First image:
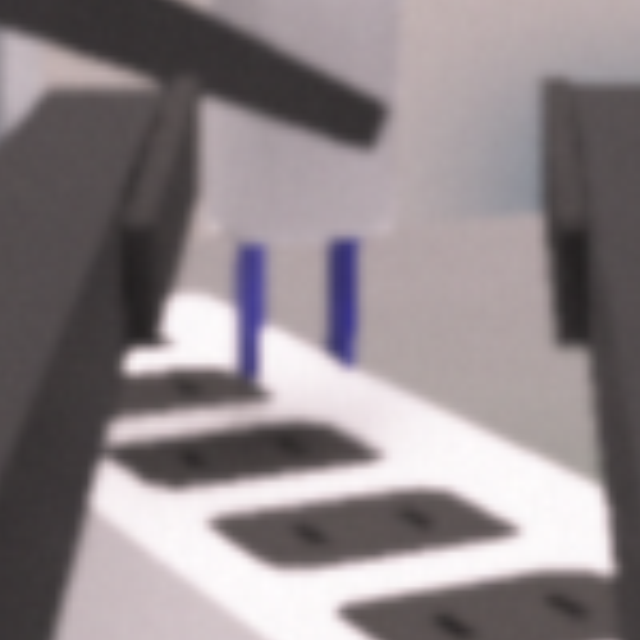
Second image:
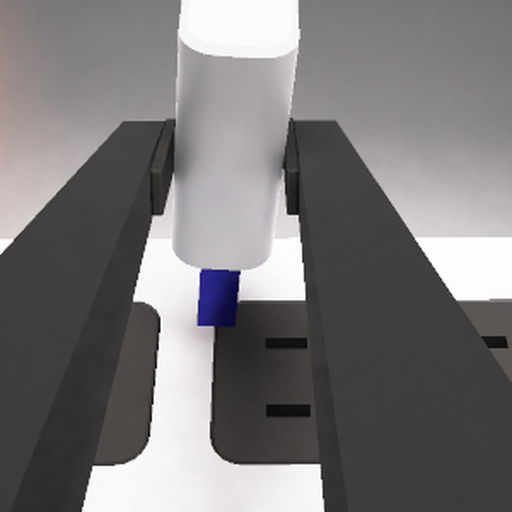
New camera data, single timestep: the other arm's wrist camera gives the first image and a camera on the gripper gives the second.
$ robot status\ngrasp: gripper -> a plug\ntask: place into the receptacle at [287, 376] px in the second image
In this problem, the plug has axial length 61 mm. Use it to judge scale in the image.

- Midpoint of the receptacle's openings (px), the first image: (242, 453)
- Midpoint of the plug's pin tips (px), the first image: (293, 369)
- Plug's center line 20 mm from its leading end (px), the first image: (298, 214)
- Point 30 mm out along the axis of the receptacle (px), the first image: (239, 205)
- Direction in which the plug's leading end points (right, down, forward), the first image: [-0.04, 0.99, 0.11]
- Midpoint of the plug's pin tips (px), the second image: (217, 293)
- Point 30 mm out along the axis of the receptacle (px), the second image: (289, 255)
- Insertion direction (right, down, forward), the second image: [0.00, 0.80, 0.60]
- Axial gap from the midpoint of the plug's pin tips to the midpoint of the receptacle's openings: 6.3 mm
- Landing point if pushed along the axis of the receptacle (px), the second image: (218, 316)
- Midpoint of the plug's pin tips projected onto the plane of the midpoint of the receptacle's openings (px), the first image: (294, 419)

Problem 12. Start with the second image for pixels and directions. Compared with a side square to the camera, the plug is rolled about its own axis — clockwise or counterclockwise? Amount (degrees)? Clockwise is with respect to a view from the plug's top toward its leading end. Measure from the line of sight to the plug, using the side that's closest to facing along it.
2° counterclockwise

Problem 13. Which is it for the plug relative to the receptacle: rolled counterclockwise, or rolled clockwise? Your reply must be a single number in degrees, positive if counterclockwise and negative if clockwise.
0

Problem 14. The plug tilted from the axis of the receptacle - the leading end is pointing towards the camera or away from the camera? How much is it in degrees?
0°

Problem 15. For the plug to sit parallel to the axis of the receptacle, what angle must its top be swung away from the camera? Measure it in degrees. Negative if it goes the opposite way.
0

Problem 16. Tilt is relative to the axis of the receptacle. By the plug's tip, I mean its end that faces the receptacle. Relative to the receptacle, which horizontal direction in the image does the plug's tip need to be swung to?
Right

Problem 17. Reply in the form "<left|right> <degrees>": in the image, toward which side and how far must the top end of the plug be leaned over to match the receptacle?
left 5

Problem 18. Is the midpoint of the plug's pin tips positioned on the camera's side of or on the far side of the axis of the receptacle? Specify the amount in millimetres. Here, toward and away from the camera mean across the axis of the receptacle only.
12.1 mm to the far side

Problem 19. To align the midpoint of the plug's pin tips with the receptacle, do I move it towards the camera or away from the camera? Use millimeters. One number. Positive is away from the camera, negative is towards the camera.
-12.1
